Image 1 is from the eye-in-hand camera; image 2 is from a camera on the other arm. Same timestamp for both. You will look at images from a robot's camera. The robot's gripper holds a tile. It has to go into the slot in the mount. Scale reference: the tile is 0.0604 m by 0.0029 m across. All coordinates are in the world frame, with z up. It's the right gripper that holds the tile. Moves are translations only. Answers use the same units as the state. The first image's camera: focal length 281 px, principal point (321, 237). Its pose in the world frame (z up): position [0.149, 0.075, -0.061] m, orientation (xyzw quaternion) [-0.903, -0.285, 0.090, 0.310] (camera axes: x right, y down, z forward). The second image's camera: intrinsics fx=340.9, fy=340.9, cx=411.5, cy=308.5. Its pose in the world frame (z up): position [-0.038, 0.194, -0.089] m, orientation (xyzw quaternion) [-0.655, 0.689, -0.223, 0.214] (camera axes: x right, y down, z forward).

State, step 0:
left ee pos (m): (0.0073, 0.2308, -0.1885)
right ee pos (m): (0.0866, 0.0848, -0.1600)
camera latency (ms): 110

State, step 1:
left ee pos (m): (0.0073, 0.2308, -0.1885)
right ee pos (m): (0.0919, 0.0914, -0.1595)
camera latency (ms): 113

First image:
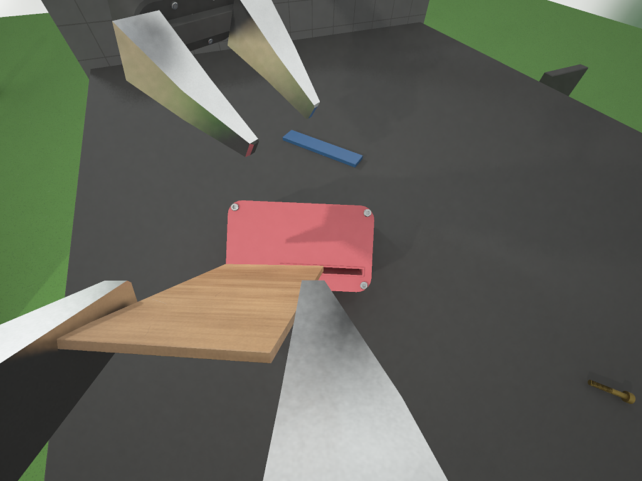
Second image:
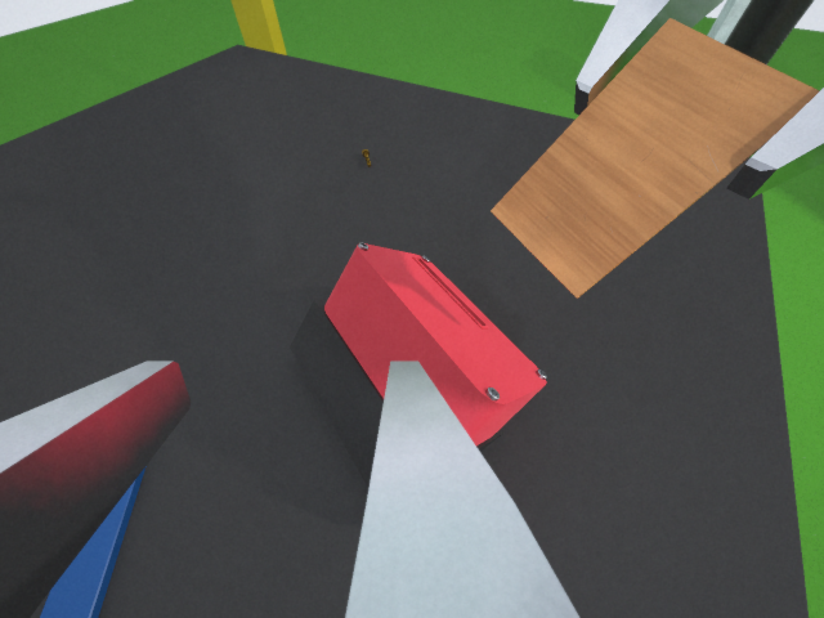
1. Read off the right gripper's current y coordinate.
0.0914

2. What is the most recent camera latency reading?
113 ms

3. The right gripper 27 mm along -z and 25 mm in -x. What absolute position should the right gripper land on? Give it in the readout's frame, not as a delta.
(0.0669, 0.0914, -0.1865)
